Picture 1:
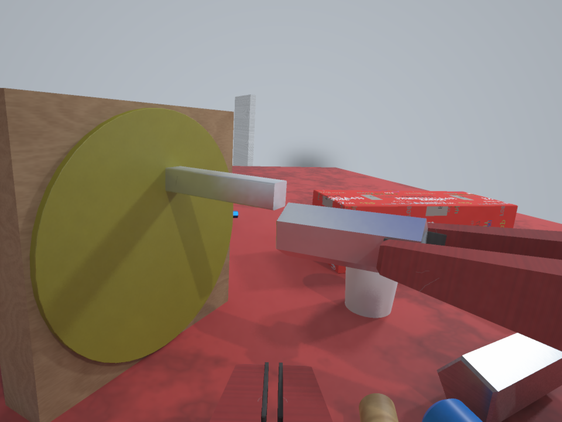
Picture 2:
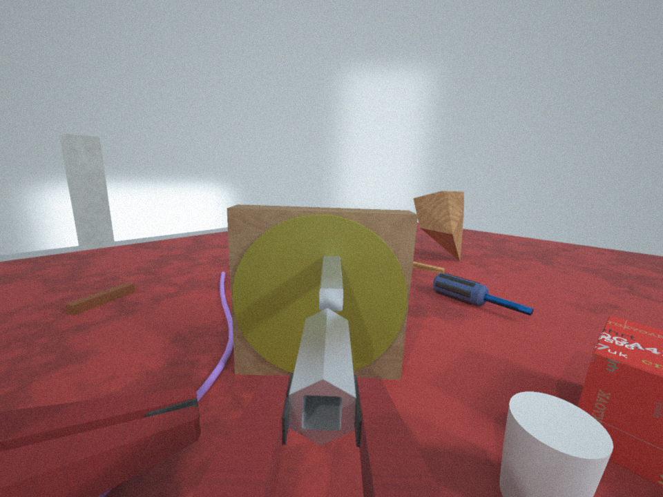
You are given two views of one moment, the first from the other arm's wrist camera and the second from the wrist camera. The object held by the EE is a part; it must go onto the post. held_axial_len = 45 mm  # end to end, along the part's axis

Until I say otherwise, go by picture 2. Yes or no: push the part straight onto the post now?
No. Swing the part's rear end 3° further from the camera, pivoting on its leading end. Move the part 2 mm to the right and 11 mm nearer to the camera. Then slide it straight on.
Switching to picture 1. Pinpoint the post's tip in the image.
(280, 195)
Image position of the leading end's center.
(287, 229)
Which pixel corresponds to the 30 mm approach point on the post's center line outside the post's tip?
(364, 208)
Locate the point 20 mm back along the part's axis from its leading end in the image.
(341, 237)
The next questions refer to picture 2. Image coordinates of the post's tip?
(331, 299)
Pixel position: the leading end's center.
(326, 330)
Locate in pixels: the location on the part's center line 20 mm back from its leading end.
(325, 358)
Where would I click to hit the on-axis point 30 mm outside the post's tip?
(330, 339)
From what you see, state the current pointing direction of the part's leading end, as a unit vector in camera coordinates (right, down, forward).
[0.02, -0.20, 0.98]
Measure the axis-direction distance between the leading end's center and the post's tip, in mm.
4
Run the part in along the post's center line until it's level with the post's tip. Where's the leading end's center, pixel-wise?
(326, 325)
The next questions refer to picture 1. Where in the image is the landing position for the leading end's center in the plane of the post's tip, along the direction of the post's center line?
(276, 227)
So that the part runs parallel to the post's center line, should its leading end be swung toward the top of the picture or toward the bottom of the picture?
Up
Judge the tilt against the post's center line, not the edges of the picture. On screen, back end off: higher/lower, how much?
Higher, 2°
